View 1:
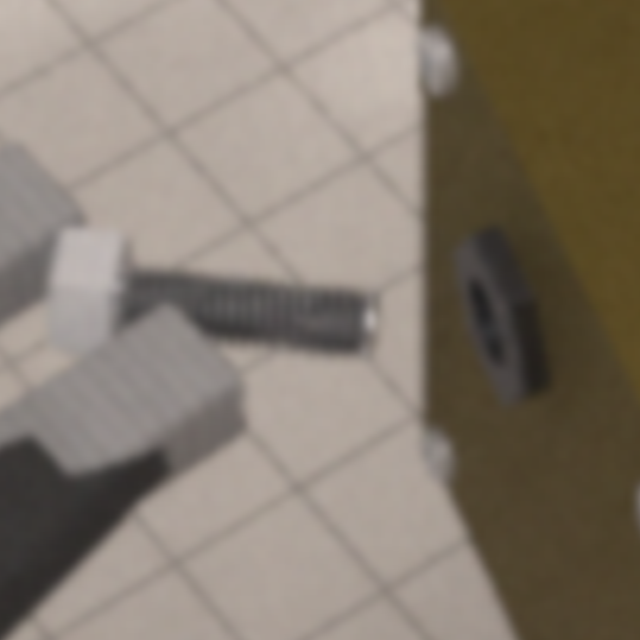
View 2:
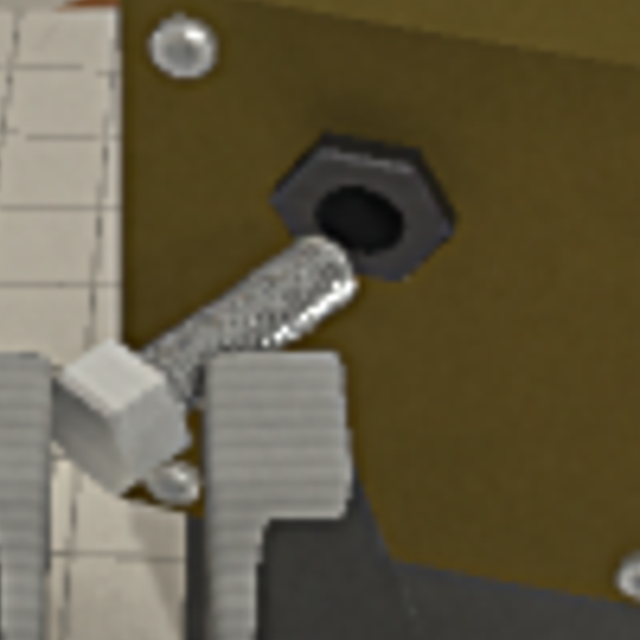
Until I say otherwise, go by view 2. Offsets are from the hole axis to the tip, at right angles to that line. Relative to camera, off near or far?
Near
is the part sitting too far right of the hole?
no
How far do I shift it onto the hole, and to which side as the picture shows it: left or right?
1.2 mm to the right
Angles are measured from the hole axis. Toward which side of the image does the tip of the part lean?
Right
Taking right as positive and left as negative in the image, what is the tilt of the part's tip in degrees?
28.2°
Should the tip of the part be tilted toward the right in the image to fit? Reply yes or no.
no
